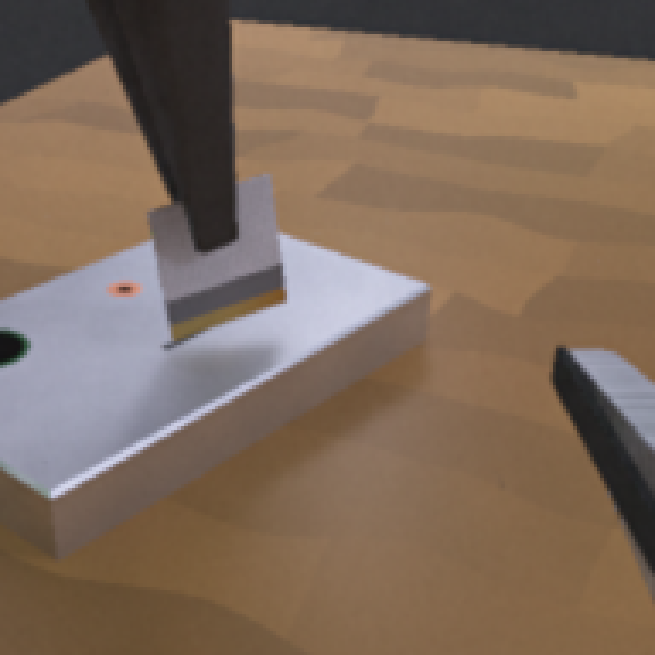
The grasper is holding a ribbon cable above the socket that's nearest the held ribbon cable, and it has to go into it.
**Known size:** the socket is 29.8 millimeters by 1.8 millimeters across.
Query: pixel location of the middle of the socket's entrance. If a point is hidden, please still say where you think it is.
(209, 325)
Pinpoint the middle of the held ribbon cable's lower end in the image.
(230, 320)
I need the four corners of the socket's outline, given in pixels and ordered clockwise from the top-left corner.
(161, 347), (249, 304), (255, 306), (166, 349)
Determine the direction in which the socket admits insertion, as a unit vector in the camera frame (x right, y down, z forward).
[0.01, 0.85, 0.53]
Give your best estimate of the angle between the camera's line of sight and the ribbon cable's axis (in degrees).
60°
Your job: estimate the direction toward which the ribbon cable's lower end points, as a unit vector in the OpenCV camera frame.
[0.14, 0.81, 0.57]
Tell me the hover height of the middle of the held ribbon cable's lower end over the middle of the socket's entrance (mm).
3.9 mm
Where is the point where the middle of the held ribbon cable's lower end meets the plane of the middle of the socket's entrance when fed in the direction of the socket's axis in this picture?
(230, 336)
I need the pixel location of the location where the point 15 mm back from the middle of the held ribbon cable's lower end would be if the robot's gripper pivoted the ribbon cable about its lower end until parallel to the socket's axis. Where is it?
(229, 260)
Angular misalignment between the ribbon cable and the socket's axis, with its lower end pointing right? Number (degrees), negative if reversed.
8
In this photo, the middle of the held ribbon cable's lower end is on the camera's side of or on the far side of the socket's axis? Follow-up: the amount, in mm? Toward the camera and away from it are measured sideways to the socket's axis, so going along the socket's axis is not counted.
camera's side, 5.2 mm
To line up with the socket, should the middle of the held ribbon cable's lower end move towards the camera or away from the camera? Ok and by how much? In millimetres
away, 5.2 mm
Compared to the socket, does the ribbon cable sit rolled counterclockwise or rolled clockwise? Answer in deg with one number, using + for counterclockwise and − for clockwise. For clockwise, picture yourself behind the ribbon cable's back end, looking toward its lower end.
-23
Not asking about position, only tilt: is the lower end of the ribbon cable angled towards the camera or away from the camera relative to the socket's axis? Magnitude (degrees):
away, 3°
